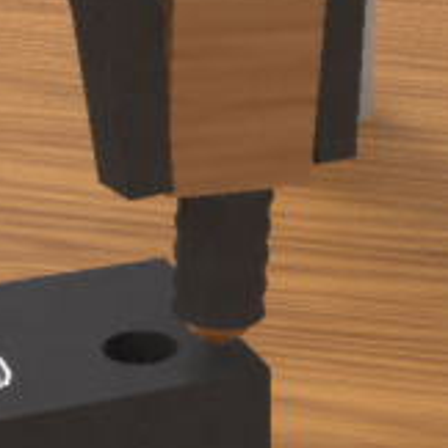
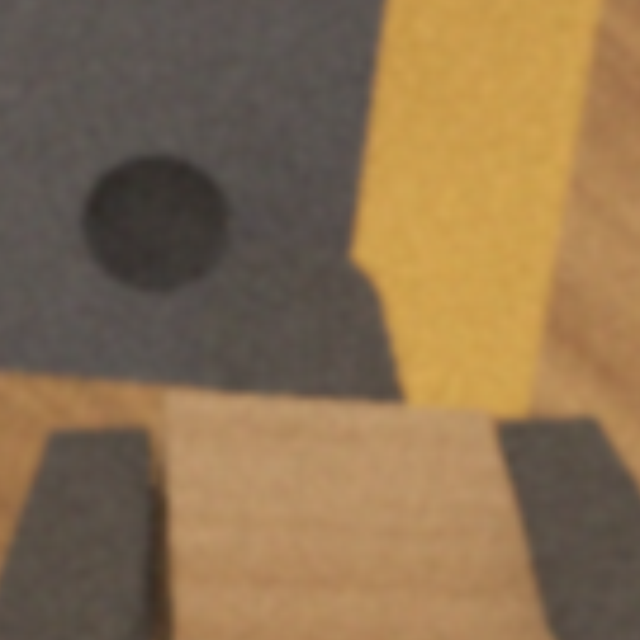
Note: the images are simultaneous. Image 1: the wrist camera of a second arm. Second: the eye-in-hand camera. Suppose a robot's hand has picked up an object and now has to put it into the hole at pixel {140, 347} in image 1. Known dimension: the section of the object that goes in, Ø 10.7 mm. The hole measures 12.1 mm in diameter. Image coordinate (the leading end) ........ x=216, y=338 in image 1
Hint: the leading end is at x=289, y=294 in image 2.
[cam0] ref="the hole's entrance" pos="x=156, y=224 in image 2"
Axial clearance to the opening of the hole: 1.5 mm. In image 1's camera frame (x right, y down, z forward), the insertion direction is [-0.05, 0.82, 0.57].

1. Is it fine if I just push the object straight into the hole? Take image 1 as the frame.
No. Swing the object's rear end 3 degrees left and 2 degrees farther from the camera, pivoting on its leading end. Shift the object 12 mm left. Then slide it straight in.
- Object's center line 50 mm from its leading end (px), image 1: x=233, y=22
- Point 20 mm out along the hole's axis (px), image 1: x=134, y=227
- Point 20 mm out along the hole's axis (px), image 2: x=151, y=328
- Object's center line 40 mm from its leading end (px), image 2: x=333, y=574
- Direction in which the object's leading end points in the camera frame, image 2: [-0.05, -0.49, 0.87]
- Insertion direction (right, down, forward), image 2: [-0.01, -0.44, 0.90]
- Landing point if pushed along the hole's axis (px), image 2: x=288, y=287
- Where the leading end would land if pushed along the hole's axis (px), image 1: x=217, y=347
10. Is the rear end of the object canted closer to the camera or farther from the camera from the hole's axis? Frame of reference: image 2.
Farther
